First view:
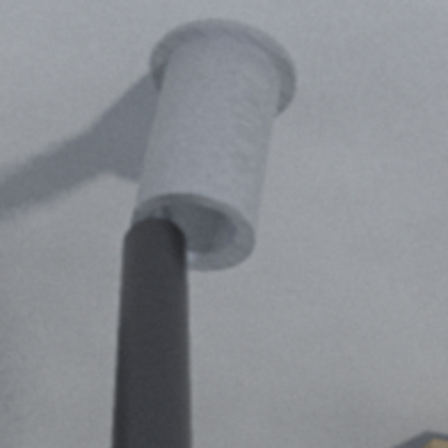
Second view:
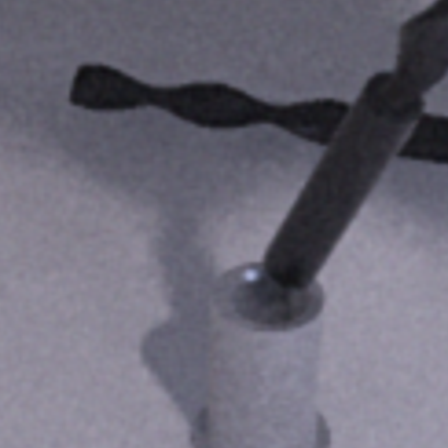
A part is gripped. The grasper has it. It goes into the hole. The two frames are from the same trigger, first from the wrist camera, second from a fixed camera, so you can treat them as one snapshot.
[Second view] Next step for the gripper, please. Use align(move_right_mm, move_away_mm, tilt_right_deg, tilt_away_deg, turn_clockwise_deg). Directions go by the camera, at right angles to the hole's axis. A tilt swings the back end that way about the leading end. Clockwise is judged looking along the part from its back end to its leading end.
align(-2.5, -3.1, -16, 20, 0)
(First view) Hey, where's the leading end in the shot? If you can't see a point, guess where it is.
(155, 243)
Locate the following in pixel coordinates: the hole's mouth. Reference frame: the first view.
(192, 233)
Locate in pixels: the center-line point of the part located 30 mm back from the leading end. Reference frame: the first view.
(152, 409)
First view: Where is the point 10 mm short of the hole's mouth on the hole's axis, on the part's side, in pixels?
(178, 307)
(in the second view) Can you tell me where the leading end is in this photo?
(288, 266)
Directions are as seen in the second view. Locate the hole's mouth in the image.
(268, 296)
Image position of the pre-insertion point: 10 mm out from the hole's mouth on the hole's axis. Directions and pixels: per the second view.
(271, 235)
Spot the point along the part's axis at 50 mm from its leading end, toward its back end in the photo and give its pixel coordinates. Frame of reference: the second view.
(422, 53)
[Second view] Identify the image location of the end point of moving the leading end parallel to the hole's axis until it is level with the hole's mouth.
(288, 282)
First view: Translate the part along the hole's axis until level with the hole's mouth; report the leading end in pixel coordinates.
(159, 224)
